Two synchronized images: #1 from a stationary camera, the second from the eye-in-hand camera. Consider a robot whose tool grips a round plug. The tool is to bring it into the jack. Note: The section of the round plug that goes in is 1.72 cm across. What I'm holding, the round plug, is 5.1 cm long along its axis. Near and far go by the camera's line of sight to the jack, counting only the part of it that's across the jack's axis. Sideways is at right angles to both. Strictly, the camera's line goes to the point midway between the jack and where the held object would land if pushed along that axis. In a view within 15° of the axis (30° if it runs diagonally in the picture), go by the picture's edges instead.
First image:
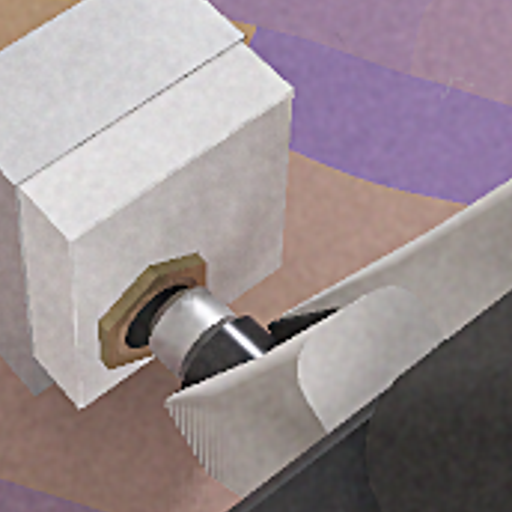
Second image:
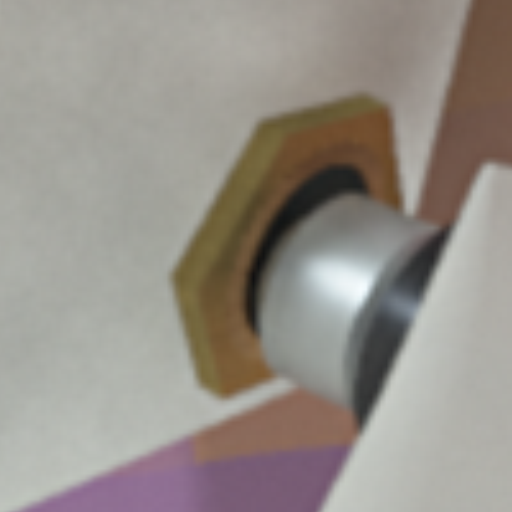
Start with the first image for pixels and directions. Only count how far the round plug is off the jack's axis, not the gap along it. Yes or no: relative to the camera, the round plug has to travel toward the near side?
No
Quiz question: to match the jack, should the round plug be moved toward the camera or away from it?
Away from it
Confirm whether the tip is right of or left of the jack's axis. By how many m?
Right, 0.0025 m
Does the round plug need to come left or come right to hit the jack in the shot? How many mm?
Left, 2.5 mm
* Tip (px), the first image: (171, 312)
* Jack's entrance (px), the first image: (158, 316)
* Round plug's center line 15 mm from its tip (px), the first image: (222, 360)
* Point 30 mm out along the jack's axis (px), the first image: (253, 418)
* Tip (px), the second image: (303, 276)
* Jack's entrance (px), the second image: (308, 251)
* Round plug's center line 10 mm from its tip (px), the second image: (393, 319)
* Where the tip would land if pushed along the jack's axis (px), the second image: (272, 259)
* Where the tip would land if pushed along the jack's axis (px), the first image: (160, 300)
